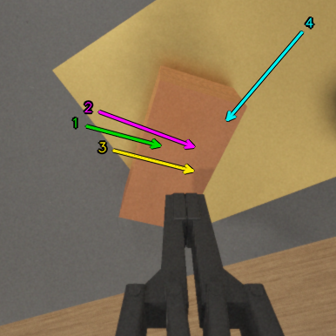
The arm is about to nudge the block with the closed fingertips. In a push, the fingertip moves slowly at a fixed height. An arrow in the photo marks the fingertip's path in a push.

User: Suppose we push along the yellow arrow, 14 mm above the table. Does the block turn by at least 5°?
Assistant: Yes
